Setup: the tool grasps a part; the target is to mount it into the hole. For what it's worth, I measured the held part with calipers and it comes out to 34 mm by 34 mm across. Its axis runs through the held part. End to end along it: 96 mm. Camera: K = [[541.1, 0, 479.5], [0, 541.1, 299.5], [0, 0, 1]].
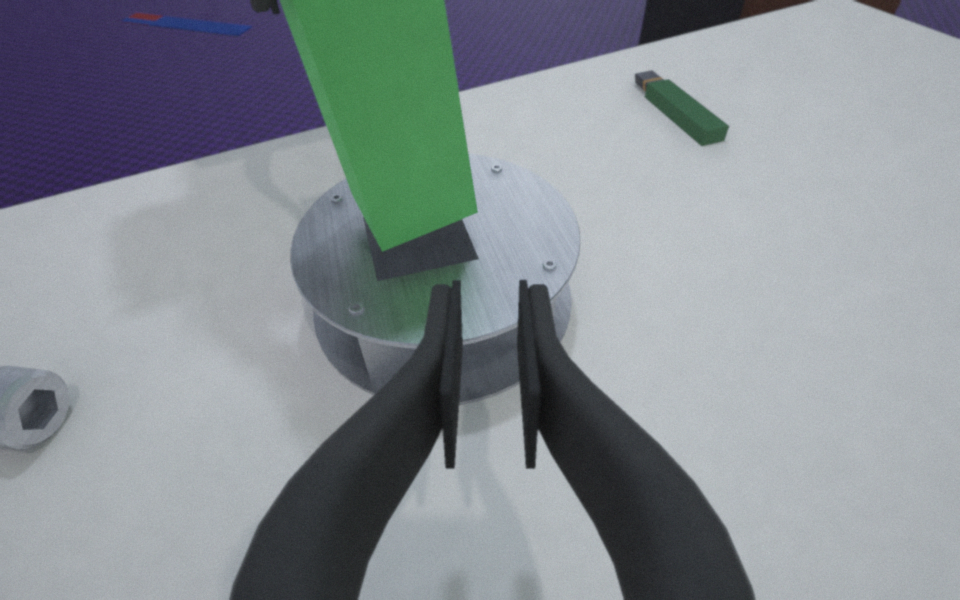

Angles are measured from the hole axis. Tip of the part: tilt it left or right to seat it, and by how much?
Left by 6°

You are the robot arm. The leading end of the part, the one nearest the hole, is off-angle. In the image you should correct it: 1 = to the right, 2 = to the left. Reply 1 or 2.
2

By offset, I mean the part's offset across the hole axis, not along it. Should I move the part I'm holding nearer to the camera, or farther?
I should move it nearer.

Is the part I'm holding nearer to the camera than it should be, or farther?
It's farther than it should be.

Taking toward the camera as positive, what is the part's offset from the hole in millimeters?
-7 mm

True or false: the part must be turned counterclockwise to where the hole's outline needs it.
False

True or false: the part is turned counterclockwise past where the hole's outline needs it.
True
